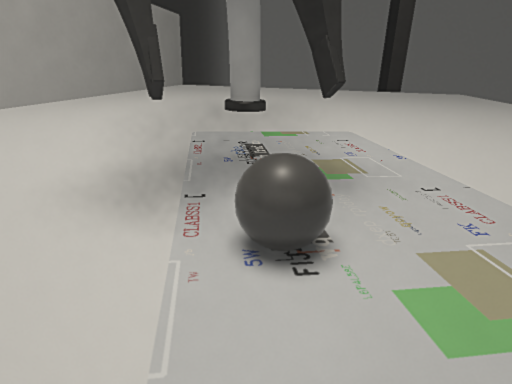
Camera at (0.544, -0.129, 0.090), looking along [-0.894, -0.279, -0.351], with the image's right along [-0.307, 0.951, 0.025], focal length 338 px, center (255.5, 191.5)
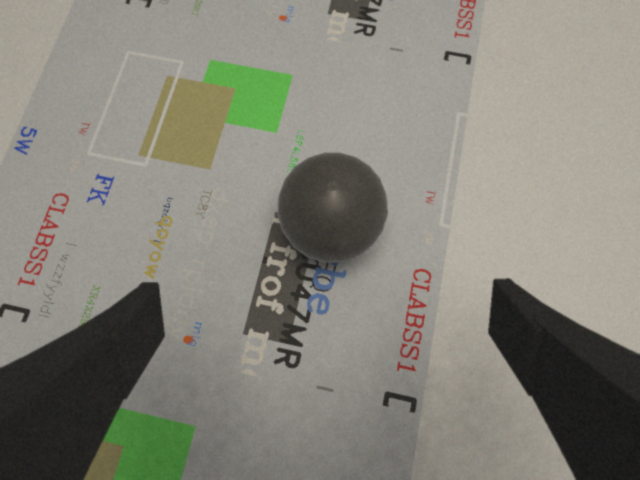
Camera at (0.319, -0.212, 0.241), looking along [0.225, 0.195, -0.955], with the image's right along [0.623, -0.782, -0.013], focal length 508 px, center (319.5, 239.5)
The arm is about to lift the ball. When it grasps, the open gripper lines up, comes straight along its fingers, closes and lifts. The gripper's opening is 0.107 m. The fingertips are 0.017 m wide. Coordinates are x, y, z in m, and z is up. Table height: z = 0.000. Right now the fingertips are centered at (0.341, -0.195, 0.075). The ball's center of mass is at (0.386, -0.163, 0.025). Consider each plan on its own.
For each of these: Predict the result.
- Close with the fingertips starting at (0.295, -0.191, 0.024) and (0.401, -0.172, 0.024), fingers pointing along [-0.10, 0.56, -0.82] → A finger hits the ball on the way in.
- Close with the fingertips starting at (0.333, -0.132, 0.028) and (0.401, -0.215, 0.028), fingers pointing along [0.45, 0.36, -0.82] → It slips out as the fingers close.
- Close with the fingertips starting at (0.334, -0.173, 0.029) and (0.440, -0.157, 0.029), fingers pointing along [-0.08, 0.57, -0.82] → It's held firmly, and lifts cleanly.
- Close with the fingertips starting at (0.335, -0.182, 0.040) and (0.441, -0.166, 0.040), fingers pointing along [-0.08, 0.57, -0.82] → It slips out of the fingers as they lift.
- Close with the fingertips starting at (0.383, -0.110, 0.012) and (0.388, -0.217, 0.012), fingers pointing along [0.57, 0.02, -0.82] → It's held firmly, and lifts cleanly.
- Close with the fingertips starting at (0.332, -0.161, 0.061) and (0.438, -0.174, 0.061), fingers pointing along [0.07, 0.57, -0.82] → The fingers miss it, and close on air.
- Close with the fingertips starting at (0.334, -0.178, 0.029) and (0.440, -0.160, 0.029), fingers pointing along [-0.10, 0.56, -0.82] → It's held firmly, and lifts cleanly.
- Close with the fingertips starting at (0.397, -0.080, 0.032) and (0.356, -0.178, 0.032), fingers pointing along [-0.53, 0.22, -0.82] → A finger catches its edge, and pushes it aside.
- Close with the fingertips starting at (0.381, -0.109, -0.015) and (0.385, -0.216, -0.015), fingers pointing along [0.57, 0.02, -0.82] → A finger hits the table on the way in.
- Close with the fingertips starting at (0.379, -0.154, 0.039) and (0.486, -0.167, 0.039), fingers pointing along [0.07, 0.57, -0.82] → A finger hits the ball on the way in.
